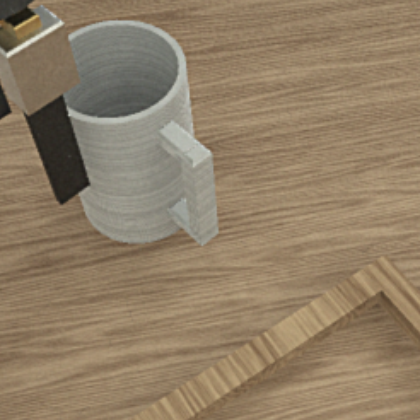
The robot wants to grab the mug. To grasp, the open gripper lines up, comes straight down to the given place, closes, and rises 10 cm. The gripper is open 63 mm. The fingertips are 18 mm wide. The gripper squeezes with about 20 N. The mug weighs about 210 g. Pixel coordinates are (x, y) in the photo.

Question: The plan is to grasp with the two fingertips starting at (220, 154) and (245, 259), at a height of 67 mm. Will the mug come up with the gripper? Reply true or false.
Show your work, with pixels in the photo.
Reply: Way in: clear.
The fingers overlap it by 24 mm from their tips.
They only catch its edge, so the first finger pushes it aside.
Answer: false
